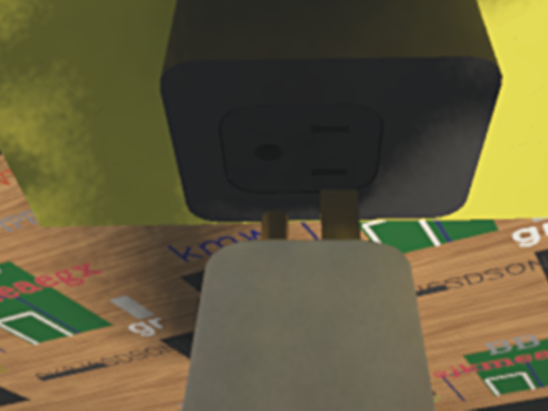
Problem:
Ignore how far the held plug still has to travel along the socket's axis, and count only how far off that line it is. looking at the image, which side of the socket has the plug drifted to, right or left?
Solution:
right
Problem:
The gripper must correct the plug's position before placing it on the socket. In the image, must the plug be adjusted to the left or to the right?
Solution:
To the left
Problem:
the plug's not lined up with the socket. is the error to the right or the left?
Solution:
to the right
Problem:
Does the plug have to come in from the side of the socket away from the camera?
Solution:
Yes
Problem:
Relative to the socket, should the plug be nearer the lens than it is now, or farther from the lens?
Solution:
Nearer
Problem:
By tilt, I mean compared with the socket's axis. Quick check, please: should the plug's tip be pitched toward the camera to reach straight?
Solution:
Yes
